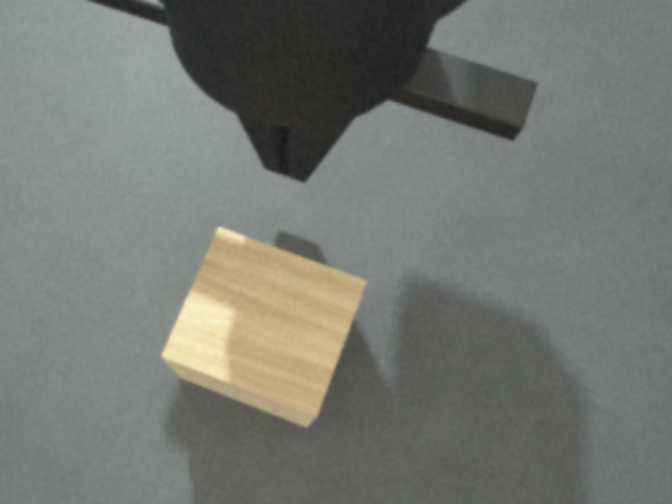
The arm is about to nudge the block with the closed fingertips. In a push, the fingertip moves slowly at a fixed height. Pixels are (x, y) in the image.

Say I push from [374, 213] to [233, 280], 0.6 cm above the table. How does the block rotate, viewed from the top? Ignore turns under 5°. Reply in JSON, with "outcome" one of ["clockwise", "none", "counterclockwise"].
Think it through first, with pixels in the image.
In the image, it goes mostly left.
The center of mass is at [265, 333]. Projected to the push's height, it's at [265, 341].
The push's line passes above the center of mass.
Pushing left, above the center of mass, turns it counterclockwise.
Answer: {"outcome": "counterclockwise"}
